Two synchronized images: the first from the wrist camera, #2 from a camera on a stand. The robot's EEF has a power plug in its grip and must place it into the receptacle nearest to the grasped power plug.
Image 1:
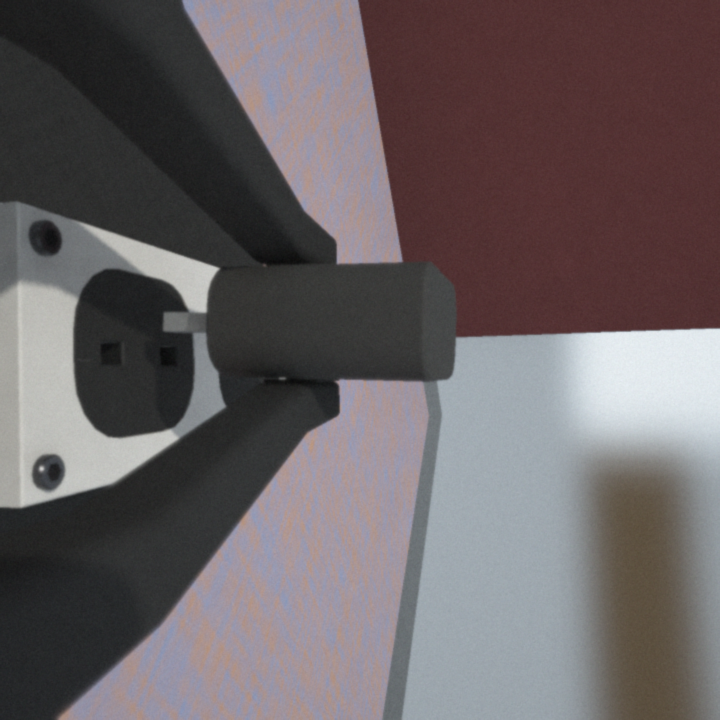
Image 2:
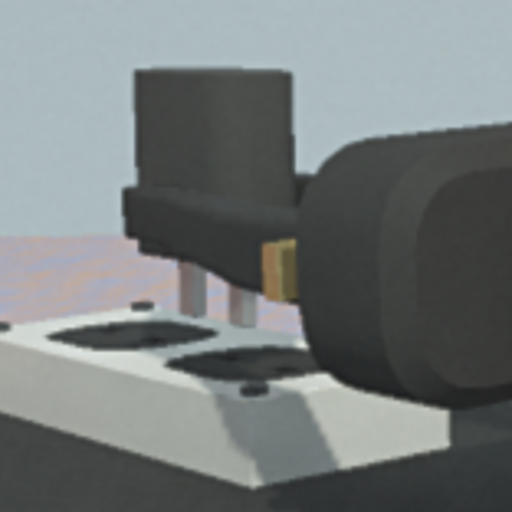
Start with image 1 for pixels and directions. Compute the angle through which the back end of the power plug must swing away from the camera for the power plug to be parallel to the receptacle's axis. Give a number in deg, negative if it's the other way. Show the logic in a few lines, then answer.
Leading end at [195, 326]
50 mm back along its center line: [402, 326]
If it were straight, that would be at [402, 317]
The difference has a component of 0.1 px toward the camera
At about 0.92 px/mm, that's 0.1 / 0.92 = 0.1 mm
Its back end leans asin(0.1 / 50) = 0° that way
So: 0
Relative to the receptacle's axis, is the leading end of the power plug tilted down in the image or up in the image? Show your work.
Leading end at [195, 326]
50 mm back along its center line: [402, 326]
If it were straight, that would be at [402, 317]
The difference has a component of 9.4 px down in the image
At about 4.64 px/mm, that's 9.4 / 4.64 = 2.0 mm
Its back end leans asin(2.0 / 50) = 2° that way, so its leading end points up in the image
So: Up
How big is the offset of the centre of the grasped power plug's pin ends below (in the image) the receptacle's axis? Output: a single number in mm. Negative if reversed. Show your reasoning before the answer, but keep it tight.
Leading end at [195, 326], receptacle at [143, 354]
Gap along the axis ≈ 10.4 mm
Pushed straight in, it lands at [157, 327]
Its miss has a component of 26.2 px up in the image
Scale that way ≈ 4.23 px/mm
Offset = 26.2 / 4.23 = 6.2 mm
So: -6.2
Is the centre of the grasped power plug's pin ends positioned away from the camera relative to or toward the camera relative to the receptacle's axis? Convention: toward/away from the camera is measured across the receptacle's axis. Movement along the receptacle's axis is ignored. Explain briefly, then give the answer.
Image 1: leading end at [195, 326], receptacle at [143, 354]
Image 2: leading end at [217, 320], receptacle at [257, 363]
Let g be the gap along the axis, d the offset away from image 1's camera, and s the offset downward in image 1
s ≈ -6.2 mm
In image 1 it looks 12.0 mm out along the axis: 0.83 g + 0.56 d + 0.01 s = 12.0
In image 2 it looks -8.7 mm across the axis (right is positive): -0.59 d + 0.81 s = -8.7
Solving: g = 10.3 mm, d = 6.2 mm
So: Away
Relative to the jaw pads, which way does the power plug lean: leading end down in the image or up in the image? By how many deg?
Up, 2 degrees
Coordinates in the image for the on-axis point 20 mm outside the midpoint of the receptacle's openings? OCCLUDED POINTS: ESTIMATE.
[221, 352]
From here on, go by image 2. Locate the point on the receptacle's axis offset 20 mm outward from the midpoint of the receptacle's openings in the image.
[252, 279]
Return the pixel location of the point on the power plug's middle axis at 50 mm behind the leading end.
[212, 108]
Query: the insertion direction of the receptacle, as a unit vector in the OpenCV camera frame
[0.04, 0.98, 0.18]
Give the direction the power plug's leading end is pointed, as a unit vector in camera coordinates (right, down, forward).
[0.01, 0.99, 0.15]
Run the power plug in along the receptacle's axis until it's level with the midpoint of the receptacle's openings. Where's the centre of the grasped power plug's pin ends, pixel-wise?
[220, 364]
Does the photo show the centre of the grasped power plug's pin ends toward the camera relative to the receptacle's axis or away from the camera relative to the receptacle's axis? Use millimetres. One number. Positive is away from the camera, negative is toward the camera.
1.5
